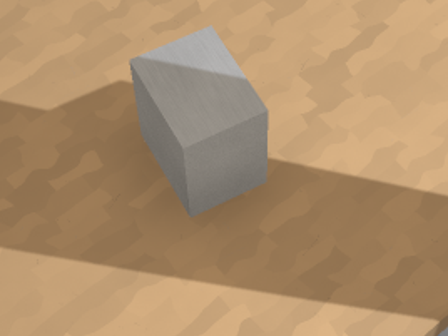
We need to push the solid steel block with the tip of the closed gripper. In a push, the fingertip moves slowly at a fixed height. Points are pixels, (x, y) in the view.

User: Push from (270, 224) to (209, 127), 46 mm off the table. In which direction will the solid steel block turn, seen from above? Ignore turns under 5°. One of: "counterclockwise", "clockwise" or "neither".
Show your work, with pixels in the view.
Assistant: In the view, it goes mostly up.
The center of mass is at (200, 123). Projected to the push's height, it's at (200, 114).
The push's line passes through the center of mass.
Pushing up, through the center of mass, slides it with almost no turn.
Answer: neither
